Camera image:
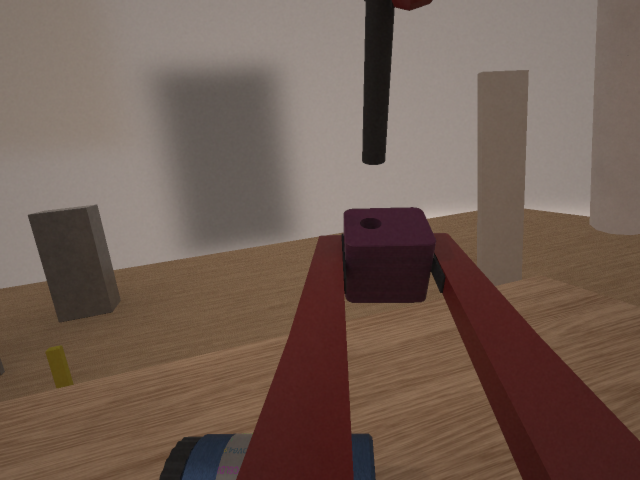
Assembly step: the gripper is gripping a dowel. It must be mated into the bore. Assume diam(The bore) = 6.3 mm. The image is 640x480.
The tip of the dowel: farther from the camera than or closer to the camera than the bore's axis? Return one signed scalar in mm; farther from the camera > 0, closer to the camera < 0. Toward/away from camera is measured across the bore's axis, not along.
-0.1
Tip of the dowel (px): [373, 160]
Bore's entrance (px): [370, 223]
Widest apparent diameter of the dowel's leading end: 23 px
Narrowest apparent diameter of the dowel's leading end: 9 px
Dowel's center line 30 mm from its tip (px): [379, 25]
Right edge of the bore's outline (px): [381, 223]
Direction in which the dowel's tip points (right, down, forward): [0.06, 0.83, 0.56]
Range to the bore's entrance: 10.1 cm
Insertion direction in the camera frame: [0.05, 0.83, 0.55]
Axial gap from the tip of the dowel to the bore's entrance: 19.2 mm
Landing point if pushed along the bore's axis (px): [370, 223]
